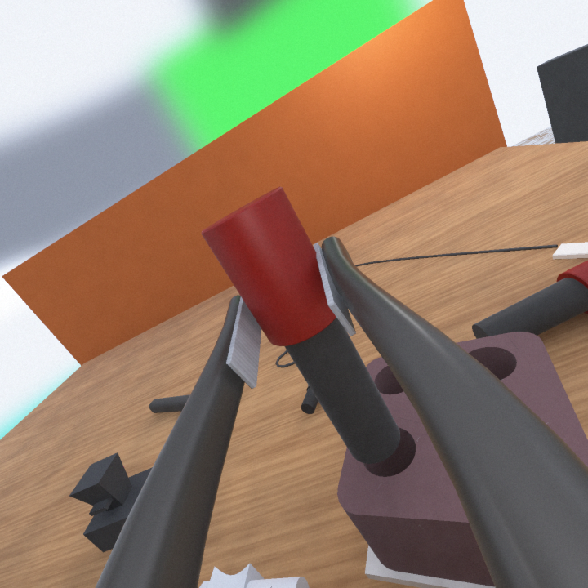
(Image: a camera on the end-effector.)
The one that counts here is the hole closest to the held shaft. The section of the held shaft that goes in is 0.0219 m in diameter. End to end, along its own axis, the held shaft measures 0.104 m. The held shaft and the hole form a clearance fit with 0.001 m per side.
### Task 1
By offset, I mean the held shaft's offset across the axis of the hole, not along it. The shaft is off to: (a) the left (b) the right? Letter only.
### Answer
a
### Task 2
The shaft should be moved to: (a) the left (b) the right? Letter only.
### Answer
b
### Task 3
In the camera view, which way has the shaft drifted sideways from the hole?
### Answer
To the left
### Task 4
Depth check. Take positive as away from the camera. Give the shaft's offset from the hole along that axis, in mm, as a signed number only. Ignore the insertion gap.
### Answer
-2.7
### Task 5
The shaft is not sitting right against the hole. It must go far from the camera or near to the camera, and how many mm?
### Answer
Far from the camera, by 2.7 mm.
